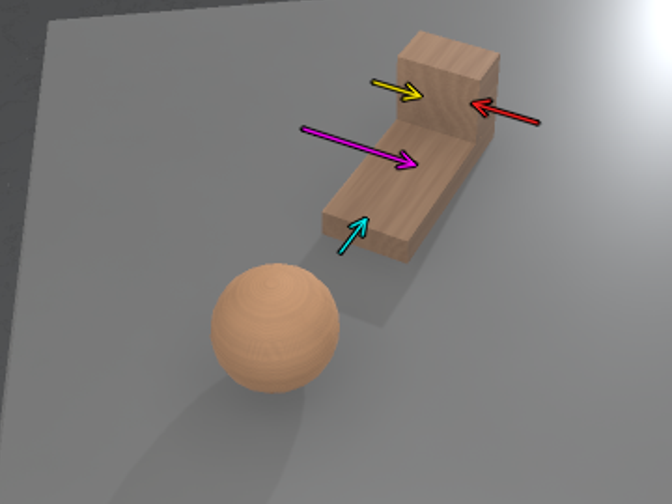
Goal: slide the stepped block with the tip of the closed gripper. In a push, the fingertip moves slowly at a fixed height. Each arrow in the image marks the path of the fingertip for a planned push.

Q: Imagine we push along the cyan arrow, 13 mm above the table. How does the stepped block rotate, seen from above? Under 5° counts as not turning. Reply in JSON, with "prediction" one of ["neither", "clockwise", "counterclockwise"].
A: {"prediction": "neither"}

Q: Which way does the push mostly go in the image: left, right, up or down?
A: up

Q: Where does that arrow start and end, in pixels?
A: From (340, 252) to (365, 219)
